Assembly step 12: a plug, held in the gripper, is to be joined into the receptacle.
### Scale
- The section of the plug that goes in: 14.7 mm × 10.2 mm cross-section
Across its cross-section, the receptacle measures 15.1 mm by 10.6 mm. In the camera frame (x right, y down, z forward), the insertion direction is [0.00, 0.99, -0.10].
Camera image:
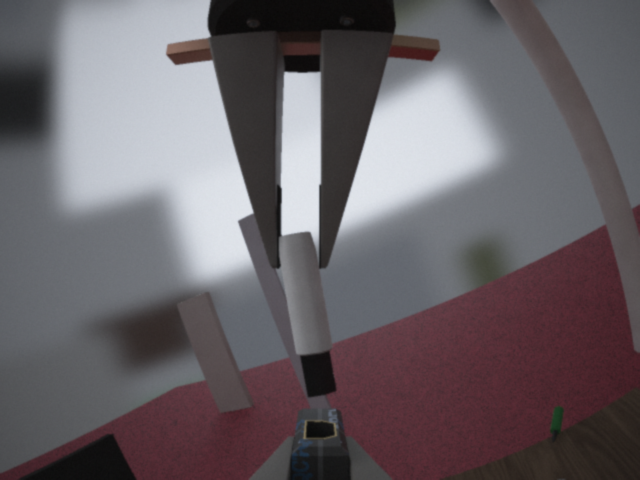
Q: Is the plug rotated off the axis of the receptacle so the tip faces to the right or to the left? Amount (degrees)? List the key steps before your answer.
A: Tip at [322, 389]
50 mm back along its center line: [298, 255]
If it were straight, that would be at [322, 253]
The difference has a component of 23.7 px to the left
At about 2.79 px/mm, that's 23.7 / 2.79 = 8.5 mm
Its back end leans asin(8.5 / 50) = 10° that way, so its tip points to the right
So: 10° right

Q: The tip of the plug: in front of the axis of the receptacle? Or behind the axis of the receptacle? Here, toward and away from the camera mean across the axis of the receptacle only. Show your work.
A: Tip at [322, 389], receptacle at [320, 429]
Gap along the axis ≈ 15.9 mm
Pushed straight in, it lands at [322, 427]
Its miss has a component of 2.4 px away from the viewer
Scale that way ≈ 1.12 px/mm
Offset = 2.4 / 1.12 = 2.1 mm
So: Behind
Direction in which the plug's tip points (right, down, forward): [0.17, 0.98, -0.12]
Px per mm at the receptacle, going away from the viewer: 1.1
